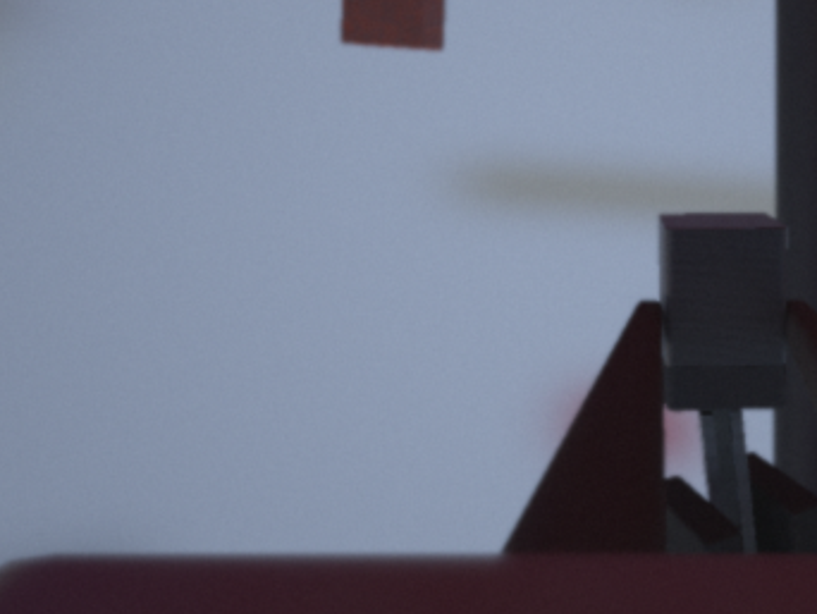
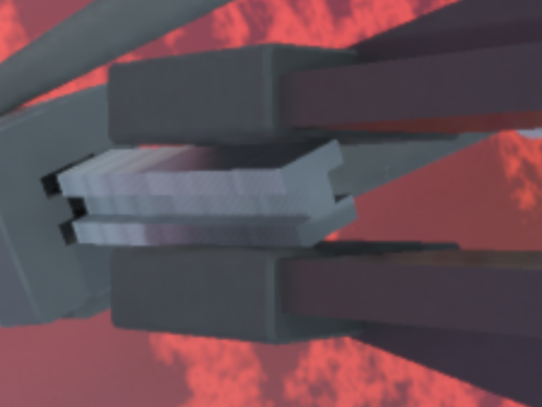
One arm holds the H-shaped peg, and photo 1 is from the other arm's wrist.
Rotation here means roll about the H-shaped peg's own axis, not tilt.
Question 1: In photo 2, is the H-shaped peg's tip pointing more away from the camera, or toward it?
away
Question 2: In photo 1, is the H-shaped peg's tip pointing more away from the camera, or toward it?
toward
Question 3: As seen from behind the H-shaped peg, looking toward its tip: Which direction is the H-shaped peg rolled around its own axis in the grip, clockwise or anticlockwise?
anticlockwise
